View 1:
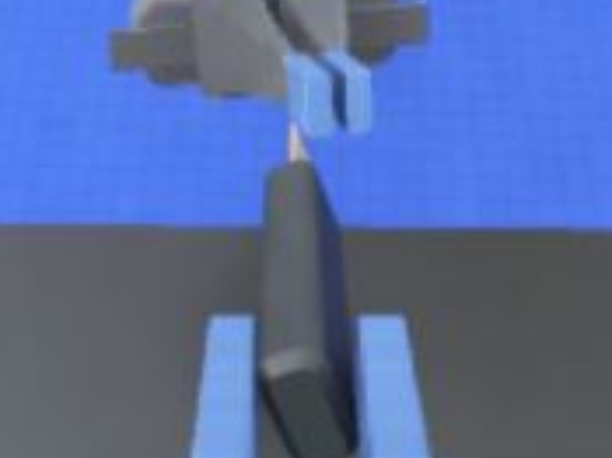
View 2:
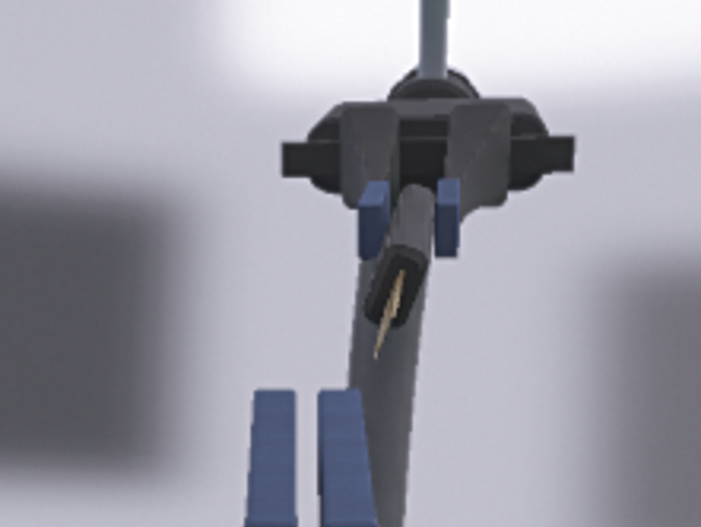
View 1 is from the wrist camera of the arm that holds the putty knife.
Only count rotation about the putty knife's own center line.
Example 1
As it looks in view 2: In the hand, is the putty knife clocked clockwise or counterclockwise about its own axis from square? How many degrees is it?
21 deg clockwise
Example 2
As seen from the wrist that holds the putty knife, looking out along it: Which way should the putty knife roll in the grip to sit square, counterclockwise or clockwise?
Clockwise
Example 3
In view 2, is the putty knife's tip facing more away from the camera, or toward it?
Toward
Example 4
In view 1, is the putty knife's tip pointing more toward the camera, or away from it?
Away
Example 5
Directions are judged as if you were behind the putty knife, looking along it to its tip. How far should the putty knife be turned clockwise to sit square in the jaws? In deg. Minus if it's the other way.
21
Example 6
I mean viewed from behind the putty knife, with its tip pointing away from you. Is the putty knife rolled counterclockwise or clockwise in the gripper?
Counterclockwise
